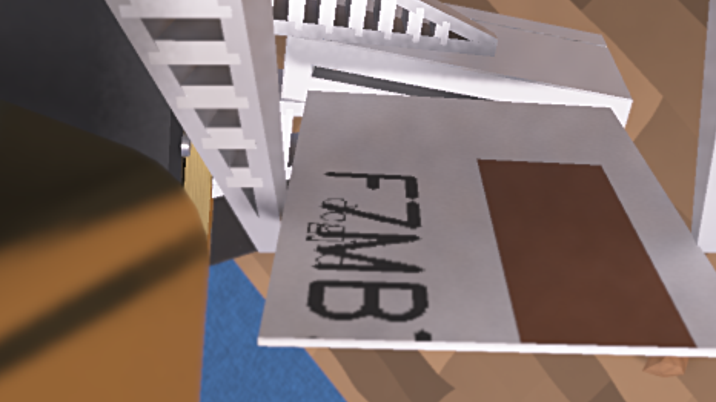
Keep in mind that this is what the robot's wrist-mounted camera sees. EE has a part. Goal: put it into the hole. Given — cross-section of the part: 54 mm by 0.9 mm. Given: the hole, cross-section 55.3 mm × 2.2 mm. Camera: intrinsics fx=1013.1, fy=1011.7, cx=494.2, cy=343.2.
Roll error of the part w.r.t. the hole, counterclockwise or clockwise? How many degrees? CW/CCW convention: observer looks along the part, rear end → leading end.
Counterclockwise, 6.7 degrees
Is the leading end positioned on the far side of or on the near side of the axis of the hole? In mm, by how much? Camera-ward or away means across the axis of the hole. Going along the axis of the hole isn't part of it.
Near side, 3.6 mm
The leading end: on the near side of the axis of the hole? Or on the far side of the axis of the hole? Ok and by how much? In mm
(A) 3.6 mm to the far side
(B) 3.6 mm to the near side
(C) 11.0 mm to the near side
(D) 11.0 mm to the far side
B
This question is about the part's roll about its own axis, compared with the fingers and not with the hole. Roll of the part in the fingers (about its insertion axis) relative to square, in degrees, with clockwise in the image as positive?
5.0°
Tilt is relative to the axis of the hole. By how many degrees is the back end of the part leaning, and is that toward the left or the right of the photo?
3.4°, toward the right.
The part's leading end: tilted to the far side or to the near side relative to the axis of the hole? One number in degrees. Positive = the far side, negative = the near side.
1.3
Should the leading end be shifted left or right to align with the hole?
Left
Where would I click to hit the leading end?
(461, 101)
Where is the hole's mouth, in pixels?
(458, 99)
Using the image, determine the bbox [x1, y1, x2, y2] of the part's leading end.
[315, 90, 603, 111]
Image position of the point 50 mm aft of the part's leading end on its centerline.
(488, 212)
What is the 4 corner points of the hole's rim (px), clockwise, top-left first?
(313, 66), (599, 120), (596, 131), (312, 77)
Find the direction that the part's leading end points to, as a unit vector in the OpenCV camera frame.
[-0.10, -0.51, 0.86]
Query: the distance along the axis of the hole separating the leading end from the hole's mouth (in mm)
11.6 mm
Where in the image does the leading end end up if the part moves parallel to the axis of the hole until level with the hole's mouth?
(461, 80)
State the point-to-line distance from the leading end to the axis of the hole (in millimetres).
3.7 mm
